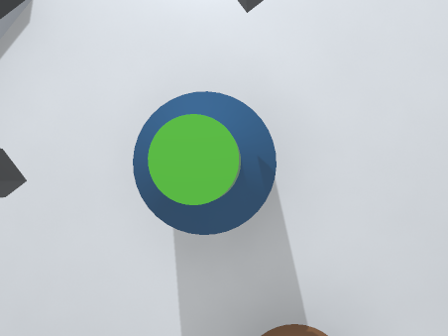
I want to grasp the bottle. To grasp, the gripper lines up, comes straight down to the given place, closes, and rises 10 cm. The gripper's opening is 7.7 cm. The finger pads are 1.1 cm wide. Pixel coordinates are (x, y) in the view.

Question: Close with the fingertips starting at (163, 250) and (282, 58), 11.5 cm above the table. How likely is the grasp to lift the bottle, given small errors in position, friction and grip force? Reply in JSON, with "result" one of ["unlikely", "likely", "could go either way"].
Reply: {"result": "likely"}
